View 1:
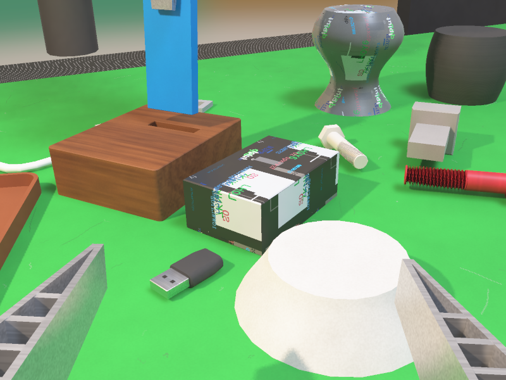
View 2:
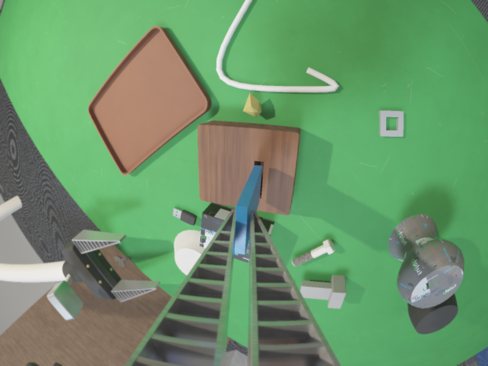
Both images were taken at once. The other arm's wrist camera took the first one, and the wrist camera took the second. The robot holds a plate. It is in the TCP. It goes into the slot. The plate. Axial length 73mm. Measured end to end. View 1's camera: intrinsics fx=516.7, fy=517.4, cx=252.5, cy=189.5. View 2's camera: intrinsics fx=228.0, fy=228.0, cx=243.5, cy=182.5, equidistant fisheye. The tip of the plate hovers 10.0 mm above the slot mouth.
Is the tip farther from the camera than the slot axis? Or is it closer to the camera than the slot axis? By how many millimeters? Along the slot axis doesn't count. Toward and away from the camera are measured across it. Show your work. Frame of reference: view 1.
View 1: tip at (172, 110), slot at (173, 126)
View 2: tip at (256, 183), slot at (258, 180)
Let g be the gap along the axis, d the offset away from view 1's camera, and s the offset to the right in view 1
s ≈ 0.3 mm
In view 1 it looks 9.9 mm out along the axis: 0.95 g + 0.32 d = 9.9
In view 2 it looks 3.1 mm out along the axis: 0.42 g - 0.81 d + 0.41 s = 3.1
Solving: g = 9.9 mm, d = 1.5 mm
Answer: Farther, 1.5 mm
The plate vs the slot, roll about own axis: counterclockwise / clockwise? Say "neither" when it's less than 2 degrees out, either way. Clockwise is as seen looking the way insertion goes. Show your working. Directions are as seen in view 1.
Across its tip, its midline runs from (151, 107) to (195, 114)
Matched to the slot, that would run from (151, 107) to (195, 114)
So it's rolled about 0°
Answer: neither
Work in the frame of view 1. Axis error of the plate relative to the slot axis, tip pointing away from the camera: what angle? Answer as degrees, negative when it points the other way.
-5
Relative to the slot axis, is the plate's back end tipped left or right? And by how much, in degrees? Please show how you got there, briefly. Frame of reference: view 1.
Tip at (172, 110)
50 mm back along its center line: (170, 25)
If it were straight, that would be at (165, 26)
The difference has a component of 5.3 px right
At about 1.74 px/mm, that's 5.3 / 1.74 = 3.0 mm
Its back end leans asin(3.0 / 50) = 3° that way, so its tip points left
Answer: Right, 3 degrees
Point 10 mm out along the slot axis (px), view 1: (172, 111)
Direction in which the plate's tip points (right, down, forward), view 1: [-0.03, 0.93, 0.36]
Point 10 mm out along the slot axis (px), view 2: (255, 184)
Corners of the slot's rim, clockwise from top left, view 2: (254, 161), (263, 162), (261, 198), (252, 197)
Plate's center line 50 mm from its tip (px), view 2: (247, 212)
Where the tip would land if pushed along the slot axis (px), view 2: (259, 179)
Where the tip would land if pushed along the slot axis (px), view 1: (174, 125)
